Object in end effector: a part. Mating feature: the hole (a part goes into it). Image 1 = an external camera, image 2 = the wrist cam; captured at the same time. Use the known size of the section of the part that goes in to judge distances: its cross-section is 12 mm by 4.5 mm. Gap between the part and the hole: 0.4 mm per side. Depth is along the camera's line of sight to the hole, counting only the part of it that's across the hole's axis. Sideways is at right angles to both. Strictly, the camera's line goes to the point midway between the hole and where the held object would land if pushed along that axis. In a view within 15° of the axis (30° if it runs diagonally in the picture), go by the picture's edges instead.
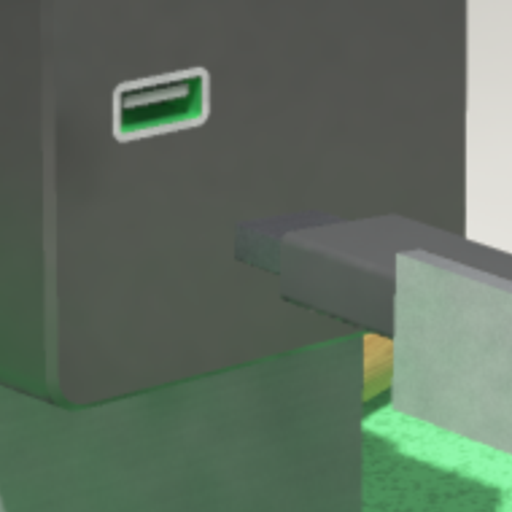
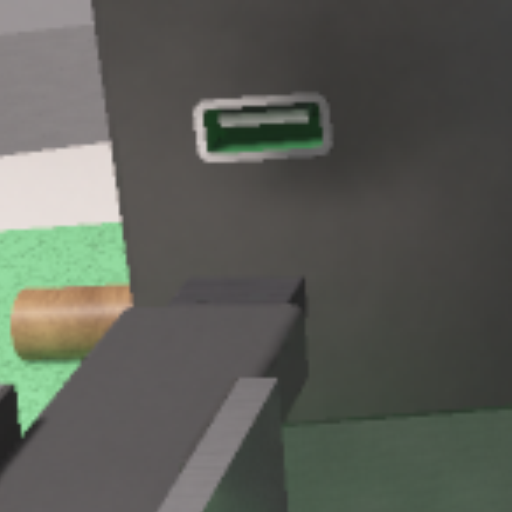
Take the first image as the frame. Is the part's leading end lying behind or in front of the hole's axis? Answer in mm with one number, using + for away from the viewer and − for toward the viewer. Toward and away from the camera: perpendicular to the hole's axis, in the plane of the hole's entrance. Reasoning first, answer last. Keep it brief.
The first image: leading end at (275, 233), hole at (161, 104)
The second image: leading end at (247, 297), hole at (263, 128)
Let g be the gap along the axis, d the offset away from the first image's camera, and s the offset downward in the first image
s ≈ 10.7 mm
In the first image it looks 17.1 mm out along the axis: 0.66 g + 0.75 d - 0.01 s = 17.1
In the second image it looks 7.5 mm across the axis (right is positive): 0.98 d + 0.22 s = 7.5
Solving: g = 20.1 mm, d = 5.3 mm
=> 5.3
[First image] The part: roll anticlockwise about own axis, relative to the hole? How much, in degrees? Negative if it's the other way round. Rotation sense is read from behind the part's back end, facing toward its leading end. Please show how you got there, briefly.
Across its leading end, its midline runs from (274, 252) to (275, 215)
Matched to the hole, that would run from (275, 252) to (275, 215)
So it's rolled about 2° clockwise
=> -2
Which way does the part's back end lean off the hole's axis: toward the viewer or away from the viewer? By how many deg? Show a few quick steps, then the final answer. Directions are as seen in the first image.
If it were straight, the part would be seen about 43° from end-on
It's seen about 40° from end-on
Its back end leans 43 - 40 = 3° toward the viewer, so its leading end points away from the viewer
=> 3° toward
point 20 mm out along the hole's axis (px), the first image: (270, 137)
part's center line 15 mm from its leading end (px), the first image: (353, 261)
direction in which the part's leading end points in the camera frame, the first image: [-0.68, -0.20, 0.71]
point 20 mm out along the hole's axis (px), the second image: (227, 186)
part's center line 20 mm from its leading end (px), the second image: (193, 378)
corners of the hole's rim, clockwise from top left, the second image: (202, 109), (319, 101), (323, 146), (207, 154)
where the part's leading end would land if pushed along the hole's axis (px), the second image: (281, 229)
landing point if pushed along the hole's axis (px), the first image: (165, 198)
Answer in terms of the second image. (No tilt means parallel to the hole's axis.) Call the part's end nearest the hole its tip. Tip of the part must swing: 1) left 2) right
1
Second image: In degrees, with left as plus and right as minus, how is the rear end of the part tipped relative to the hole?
+3°
